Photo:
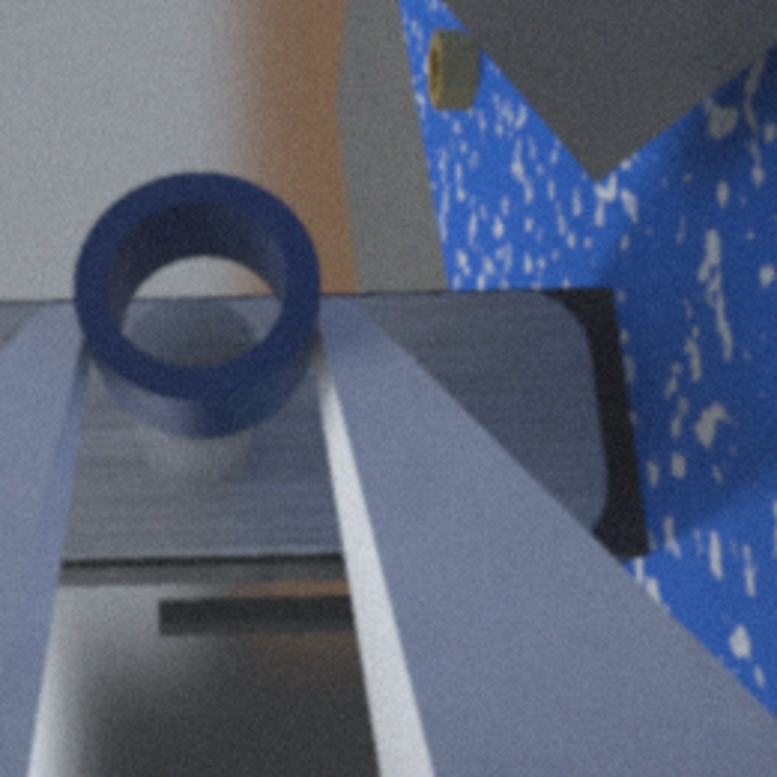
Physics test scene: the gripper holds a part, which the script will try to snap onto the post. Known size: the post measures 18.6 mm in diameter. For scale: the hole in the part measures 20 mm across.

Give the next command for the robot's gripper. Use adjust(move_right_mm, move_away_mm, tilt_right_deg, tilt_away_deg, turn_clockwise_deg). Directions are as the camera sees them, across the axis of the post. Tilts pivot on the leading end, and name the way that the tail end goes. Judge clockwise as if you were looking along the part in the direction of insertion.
adjust(-1.7, -0.3, 2, -4, 0)
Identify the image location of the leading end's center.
(203, 331)
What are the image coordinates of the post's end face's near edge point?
(194, 430)
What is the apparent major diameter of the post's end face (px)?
139 px
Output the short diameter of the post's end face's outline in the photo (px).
133 px
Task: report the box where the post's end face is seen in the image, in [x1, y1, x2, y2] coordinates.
[122, 296, 260, 429]
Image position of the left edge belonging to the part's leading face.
(92, 338)
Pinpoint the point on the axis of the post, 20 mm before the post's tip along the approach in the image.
(188, 316)
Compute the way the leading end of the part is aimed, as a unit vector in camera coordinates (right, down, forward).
[0.04, 0.38, 0.92]
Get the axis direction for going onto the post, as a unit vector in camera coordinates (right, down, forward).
[0.00, 0.32, 0.95]
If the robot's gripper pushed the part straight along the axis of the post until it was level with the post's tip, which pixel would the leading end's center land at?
(204, 358)
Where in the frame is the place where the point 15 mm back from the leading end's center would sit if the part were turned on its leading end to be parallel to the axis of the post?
(202, 292)
